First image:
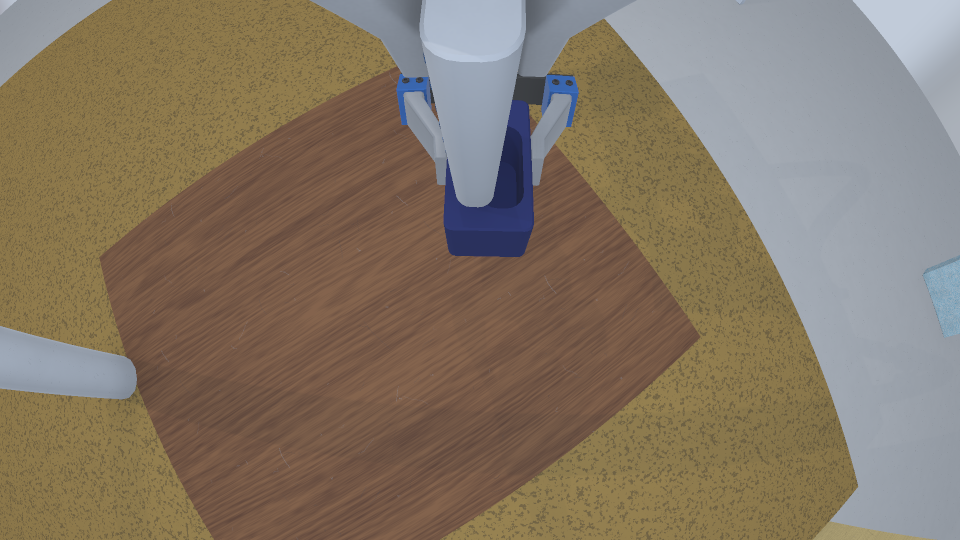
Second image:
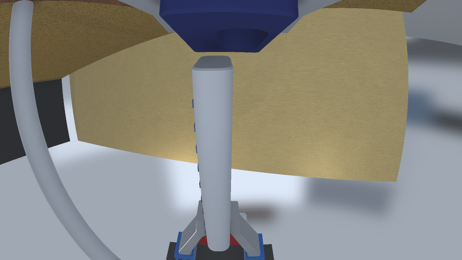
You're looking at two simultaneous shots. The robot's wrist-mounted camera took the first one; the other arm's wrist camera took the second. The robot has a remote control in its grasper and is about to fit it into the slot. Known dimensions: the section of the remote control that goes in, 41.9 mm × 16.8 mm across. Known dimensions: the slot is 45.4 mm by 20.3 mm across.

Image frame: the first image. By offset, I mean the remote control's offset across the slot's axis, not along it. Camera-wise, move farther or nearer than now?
Farther
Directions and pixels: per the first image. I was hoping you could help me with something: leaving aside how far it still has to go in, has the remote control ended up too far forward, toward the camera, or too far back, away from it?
forward
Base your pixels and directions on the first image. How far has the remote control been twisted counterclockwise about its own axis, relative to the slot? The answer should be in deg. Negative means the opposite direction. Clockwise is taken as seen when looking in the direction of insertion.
-0.7
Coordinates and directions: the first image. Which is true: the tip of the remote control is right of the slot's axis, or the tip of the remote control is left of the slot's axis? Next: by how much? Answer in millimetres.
Left, 11.7 mm
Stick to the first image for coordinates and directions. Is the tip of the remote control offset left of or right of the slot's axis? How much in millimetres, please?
Left, 11.7 mm
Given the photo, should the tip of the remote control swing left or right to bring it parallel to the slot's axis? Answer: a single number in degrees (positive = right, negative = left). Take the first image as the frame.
0.8
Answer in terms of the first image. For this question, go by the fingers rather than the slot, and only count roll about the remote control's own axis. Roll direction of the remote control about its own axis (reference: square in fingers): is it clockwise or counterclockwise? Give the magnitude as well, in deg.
Clockwise, 2.2°
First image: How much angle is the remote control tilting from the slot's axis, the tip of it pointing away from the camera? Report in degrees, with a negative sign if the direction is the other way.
14.9
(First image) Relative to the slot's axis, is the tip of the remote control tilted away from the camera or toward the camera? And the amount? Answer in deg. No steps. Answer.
Away, 14.9°
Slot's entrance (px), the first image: [501, 164]
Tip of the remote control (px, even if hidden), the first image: [475, 161]
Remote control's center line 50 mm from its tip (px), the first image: [475, 119]
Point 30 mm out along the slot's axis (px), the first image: [505, 127]
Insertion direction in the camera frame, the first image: [-0.01, 0.29, 0.96]
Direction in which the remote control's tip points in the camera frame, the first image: [-0.01, 0.03, 1.00]
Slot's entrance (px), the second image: [239, 41]
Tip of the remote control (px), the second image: [213, 60]
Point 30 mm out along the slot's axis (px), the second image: [239, 106]
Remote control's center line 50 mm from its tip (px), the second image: [215, 150]
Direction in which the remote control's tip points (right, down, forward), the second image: [0.01, -0.89, -0.46]
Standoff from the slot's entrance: 8.7 mm
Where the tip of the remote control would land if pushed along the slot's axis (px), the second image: [214, 42]
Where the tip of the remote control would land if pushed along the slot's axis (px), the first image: [475, 171]
